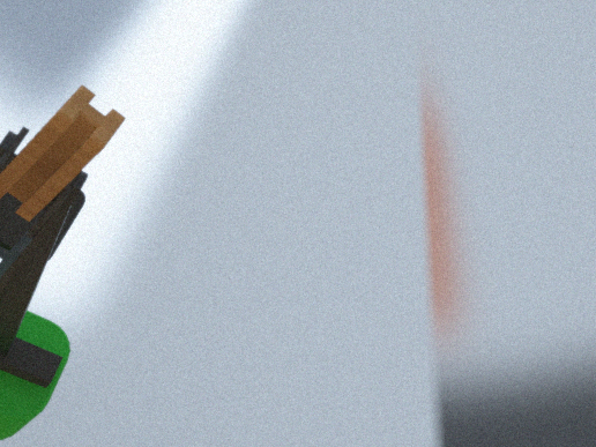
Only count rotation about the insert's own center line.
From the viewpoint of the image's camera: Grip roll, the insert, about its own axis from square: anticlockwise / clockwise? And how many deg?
Clockwise, 5 deg

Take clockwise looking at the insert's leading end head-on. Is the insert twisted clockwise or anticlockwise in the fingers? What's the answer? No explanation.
Clockwise

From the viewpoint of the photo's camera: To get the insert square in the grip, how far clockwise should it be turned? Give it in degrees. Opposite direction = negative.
-5
